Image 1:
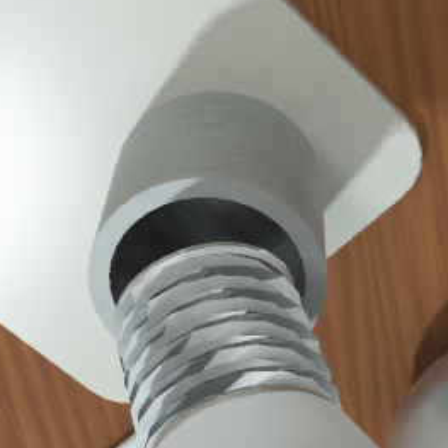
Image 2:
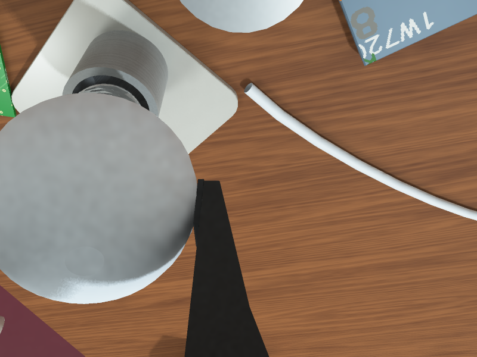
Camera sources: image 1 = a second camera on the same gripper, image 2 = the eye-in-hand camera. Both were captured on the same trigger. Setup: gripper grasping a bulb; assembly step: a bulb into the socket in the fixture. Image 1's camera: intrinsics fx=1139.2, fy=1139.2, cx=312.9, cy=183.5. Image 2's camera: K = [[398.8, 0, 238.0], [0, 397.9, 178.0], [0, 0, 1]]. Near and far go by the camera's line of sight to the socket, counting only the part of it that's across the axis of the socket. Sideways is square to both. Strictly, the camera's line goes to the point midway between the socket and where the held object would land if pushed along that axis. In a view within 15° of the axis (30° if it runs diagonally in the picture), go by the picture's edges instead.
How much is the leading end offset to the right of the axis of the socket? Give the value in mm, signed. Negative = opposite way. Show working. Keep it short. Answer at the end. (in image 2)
Leading end at (107, 118), socket at (111, 109)
Gap along the axis ≈ 5.3 mm
Pushed straight in, it lands at (111, 109)
Its miss has a component of 0.2 px to the right
Scale that way ≈ 2.97 px/mm
Offset = 0.2 / 2.97 = 0.1 mm
Final answer: 0.1
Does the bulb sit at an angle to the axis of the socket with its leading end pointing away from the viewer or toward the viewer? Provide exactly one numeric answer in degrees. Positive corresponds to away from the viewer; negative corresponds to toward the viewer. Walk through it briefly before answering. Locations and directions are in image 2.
If it were straight, the bulb would be seen about 39° from end-on
It's seen about 19° from end-on
Its rear end leans 39 - 19 = 20° toward the viewer, so its leading end points away from the viewer
Final answer: 20
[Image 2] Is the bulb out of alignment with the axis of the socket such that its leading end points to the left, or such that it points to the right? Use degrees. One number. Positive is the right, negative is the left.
-4
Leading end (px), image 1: (204, 304)
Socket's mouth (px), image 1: (207, 282)
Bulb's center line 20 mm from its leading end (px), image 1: (238, 421)
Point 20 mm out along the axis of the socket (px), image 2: (96, 145)
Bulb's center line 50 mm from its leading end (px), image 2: (96, 186)
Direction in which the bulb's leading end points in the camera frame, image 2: [-0.23, -0.46, 0.86]
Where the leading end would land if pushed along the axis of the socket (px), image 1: (207, 283)
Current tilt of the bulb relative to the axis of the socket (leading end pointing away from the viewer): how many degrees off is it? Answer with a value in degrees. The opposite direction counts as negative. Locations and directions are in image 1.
-12
